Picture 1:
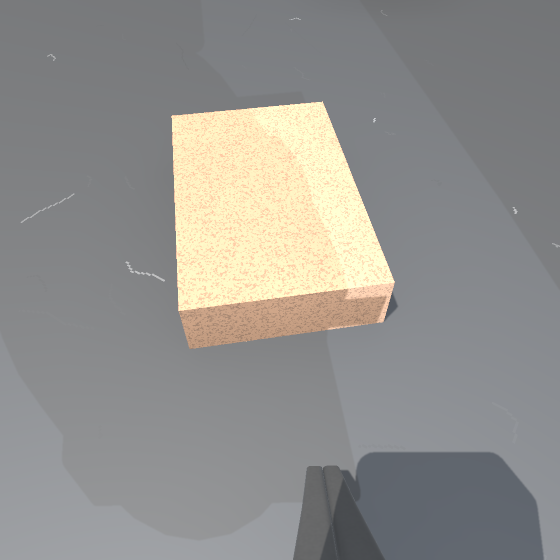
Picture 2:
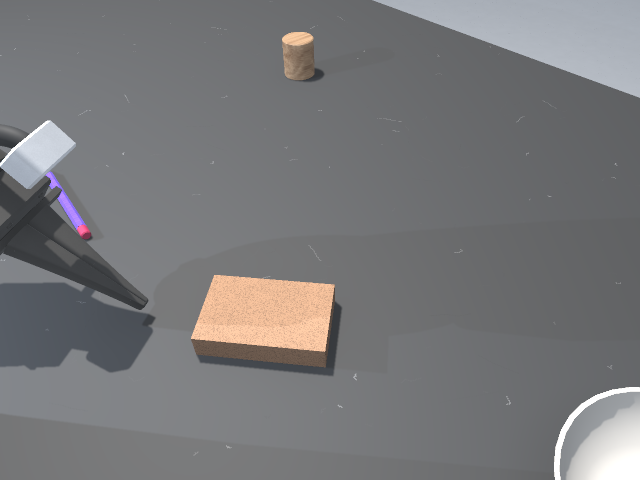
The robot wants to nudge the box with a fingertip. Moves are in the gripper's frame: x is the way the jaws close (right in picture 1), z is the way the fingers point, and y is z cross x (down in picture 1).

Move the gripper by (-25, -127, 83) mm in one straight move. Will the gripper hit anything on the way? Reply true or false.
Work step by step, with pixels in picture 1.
Path of the gripper's tip: (322, 482) to (230, 22)
Height above the table: 13 mm to 57 mm
Nothing is in the way.
Answer: false
